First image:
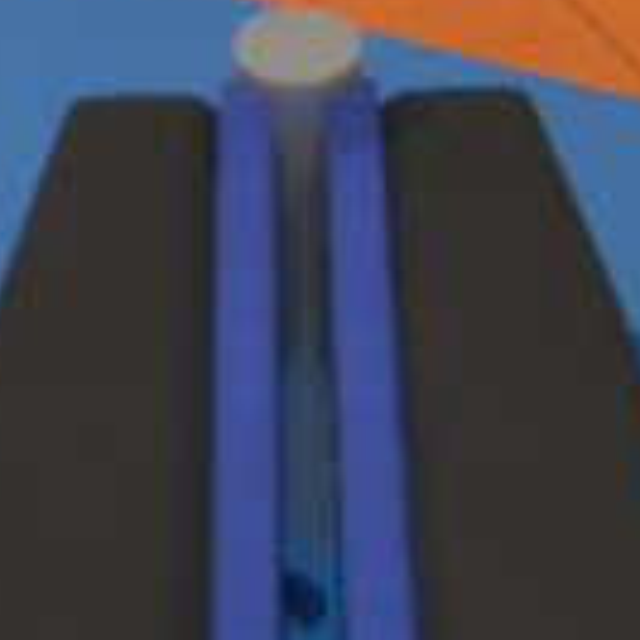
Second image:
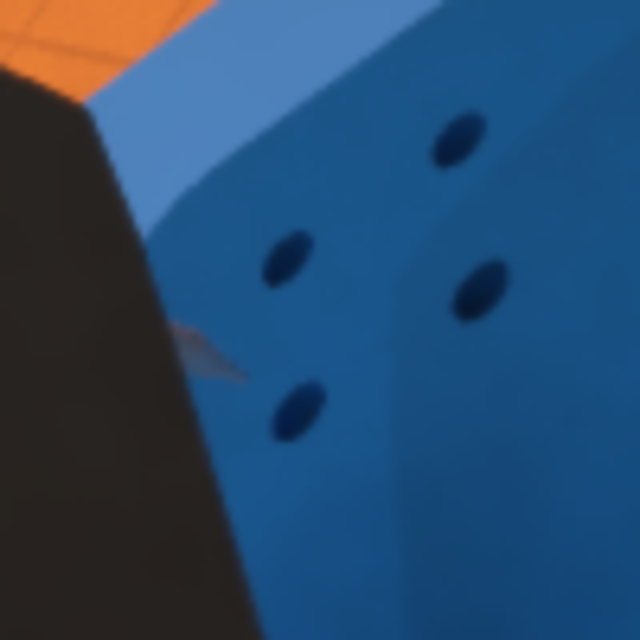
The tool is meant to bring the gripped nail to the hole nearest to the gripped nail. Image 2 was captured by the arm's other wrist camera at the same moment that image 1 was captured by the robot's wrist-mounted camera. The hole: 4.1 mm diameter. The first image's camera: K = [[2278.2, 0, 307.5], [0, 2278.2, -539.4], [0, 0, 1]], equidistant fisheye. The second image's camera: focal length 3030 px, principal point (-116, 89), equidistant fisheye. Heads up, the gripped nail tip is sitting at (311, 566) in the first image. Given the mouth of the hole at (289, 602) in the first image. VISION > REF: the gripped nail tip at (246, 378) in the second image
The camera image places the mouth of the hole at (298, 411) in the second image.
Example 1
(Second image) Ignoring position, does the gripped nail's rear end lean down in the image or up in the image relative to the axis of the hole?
Down
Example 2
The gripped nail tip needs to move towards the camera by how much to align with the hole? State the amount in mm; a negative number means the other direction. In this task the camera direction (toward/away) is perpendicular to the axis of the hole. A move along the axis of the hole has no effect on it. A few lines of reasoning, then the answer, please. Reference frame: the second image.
The second image: tip at (246, 378), hole at (298, 411)
The first image: tip at (311, 566), hole at (289, 602)
Let g be the gap along the axis, d the offset away from the second image's camera, and s the offset downward in the second image
s ≈ 0.4 mm
In the second image it looks 3.4 mm out along the axis: 0.84 g + 0.55 d = 3.4
In the first image it looks 0.3 mm across the axis (right is positive): -0.69 d - 0.73 s = 0.3
Solving: g = 4.6 mm, d = -0.9 mm
=> -0.9
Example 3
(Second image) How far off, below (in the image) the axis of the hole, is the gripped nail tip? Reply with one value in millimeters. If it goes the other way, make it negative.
0.4
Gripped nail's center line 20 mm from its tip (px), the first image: (304, 296)
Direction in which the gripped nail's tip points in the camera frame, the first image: [0.02, 0.91, 0.40]
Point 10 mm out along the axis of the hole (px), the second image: (180, 316)
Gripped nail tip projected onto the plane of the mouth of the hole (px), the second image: (299, 421)
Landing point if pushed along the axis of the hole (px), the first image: (288, 615)
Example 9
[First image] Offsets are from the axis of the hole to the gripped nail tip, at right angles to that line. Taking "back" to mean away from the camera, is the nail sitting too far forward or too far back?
too far forward
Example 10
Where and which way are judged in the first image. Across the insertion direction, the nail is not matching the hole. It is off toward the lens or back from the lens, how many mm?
Toward the lens, 0.8 mm.
